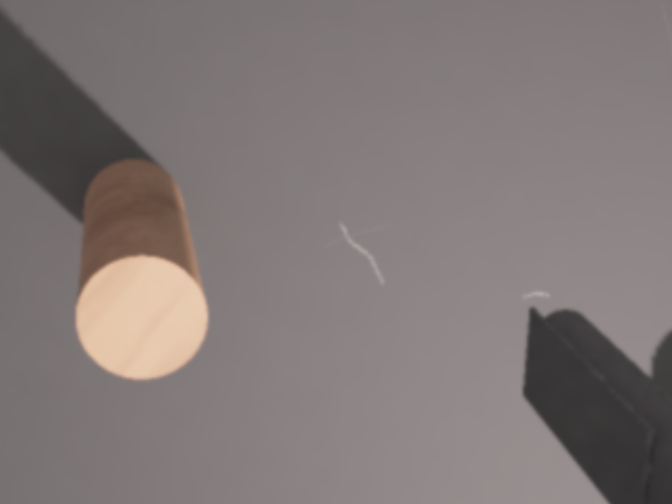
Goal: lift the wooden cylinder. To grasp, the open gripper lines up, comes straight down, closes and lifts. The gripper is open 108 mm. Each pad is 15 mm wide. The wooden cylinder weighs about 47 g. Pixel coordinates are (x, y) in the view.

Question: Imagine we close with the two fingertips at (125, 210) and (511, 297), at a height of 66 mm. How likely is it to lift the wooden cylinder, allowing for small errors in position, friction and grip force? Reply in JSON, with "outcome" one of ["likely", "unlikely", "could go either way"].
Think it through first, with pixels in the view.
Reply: Way in: a finger hits the wooden cylinder at (120, 259).
Answer: {"outcome": "unlikely"}
